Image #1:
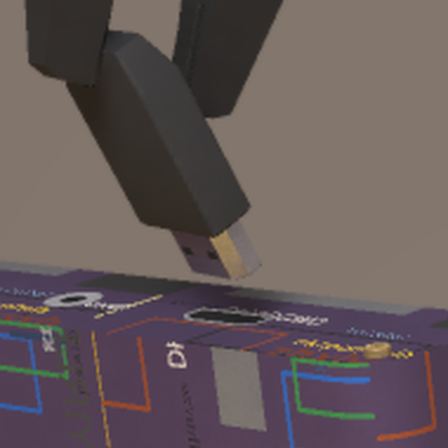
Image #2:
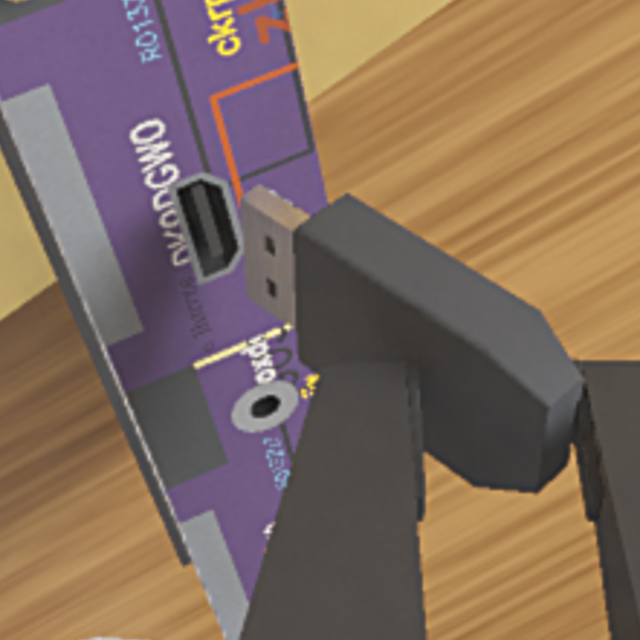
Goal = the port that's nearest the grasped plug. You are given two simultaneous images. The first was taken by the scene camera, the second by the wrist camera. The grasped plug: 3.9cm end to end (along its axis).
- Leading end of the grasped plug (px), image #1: (223, 268)
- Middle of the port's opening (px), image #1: (225, 317)
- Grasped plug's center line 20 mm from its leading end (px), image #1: (162, 153)
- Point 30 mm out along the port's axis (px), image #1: (199, 115)
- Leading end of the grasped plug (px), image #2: (257, 236)
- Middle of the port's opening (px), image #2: (210, 226)
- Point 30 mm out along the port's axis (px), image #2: (314, 421)
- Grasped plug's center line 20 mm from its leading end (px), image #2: (402, 332)
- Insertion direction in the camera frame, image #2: [-0.37, -0.64, 0.68]
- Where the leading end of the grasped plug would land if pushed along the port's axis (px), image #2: (229, 186)
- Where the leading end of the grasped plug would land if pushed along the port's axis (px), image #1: (231, 325)
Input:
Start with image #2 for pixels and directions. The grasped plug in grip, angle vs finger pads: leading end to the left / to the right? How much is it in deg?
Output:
46° left
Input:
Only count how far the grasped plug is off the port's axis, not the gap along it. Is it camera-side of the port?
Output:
Yes.
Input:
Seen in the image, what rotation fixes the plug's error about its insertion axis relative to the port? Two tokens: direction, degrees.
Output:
anticlockwise 9
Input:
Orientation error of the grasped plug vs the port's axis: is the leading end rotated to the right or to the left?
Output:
Left
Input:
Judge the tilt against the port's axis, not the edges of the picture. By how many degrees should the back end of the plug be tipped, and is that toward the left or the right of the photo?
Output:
22°, toward the left.
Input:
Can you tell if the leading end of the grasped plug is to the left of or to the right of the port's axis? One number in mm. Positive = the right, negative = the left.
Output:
4
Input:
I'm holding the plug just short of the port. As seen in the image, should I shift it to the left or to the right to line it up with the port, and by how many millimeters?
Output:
To the left, 4 mm
